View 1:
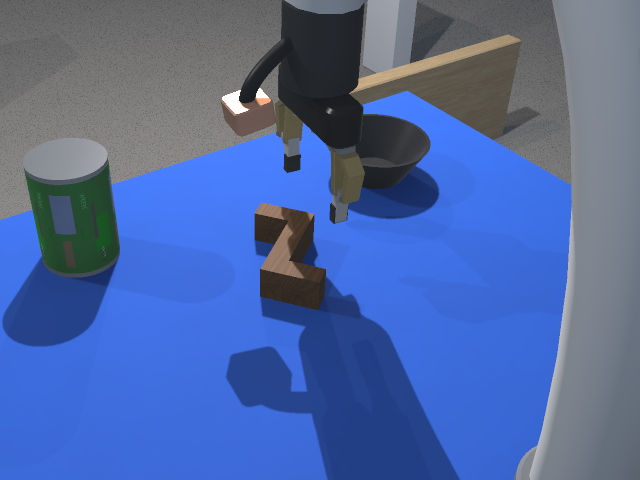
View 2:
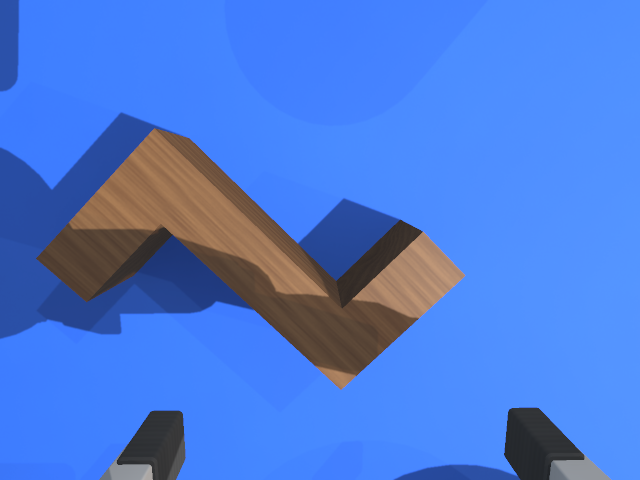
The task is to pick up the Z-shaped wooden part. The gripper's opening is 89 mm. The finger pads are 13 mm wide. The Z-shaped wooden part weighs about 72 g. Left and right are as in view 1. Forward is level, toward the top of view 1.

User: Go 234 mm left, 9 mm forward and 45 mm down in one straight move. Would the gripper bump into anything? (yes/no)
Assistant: yes
